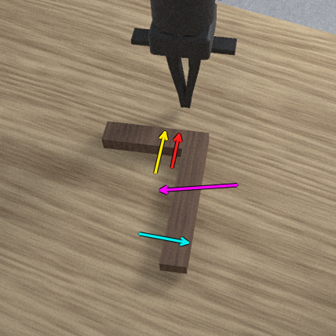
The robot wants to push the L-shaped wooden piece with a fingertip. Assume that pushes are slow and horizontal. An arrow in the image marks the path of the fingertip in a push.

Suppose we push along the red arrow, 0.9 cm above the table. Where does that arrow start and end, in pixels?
From (172, 167) to (179, 134)

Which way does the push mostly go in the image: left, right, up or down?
up

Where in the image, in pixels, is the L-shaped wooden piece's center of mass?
(170, 175)

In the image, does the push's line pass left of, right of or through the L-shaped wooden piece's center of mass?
Through it

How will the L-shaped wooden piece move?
It slides along with almost no turn.
